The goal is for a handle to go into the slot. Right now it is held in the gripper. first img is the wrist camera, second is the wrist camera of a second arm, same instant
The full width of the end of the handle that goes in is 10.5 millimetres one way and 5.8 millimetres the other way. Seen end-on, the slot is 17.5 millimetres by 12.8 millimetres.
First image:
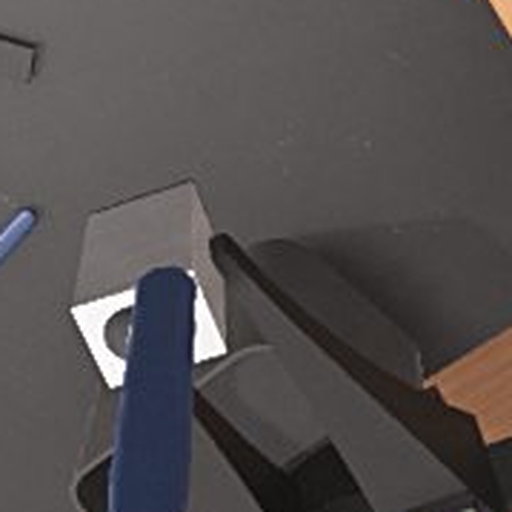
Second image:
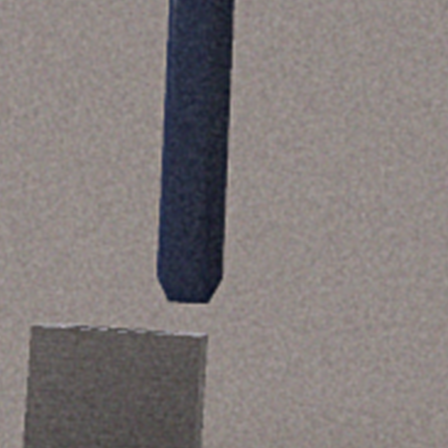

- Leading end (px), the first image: [166, 275]
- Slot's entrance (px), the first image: [149, 331]
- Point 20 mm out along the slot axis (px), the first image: [145, 398]
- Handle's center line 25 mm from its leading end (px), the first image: [159, 359]
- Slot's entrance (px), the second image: [124, 329]
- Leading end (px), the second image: [188, 303]
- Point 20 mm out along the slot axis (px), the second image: [133, 189]
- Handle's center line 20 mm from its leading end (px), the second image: [194, 174]
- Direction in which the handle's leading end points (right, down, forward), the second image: [-0.05, 1.00, -0.07]
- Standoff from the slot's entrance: 4 mm
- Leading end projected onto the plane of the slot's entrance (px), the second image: [186, 331]
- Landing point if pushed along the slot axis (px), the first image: [167, 263]
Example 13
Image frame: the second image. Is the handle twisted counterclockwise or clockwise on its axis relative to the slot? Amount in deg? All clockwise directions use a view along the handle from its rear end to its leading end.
14° clockwise
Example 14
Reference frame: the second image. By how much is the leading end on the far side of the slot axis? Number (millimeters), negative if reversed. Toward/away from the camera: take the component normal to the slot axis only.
11
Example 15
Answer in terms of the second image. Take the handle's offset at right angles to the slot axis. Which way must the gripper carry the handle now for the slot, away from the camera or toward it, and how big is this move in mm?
Toward the camera, 11 mm.
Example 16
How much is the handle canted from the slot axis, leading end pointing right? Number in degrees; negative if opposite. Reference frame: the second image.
1
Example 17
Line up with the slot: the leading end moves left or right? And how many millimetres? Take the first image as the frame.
2 mm left
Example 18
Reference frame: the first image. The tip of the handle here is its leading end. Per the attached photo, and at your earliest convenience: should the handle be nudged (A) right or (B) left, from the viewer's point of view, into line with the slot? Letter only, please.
B
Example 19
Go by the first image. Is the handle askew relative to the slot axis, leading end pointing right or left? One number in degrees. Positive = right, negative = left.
1
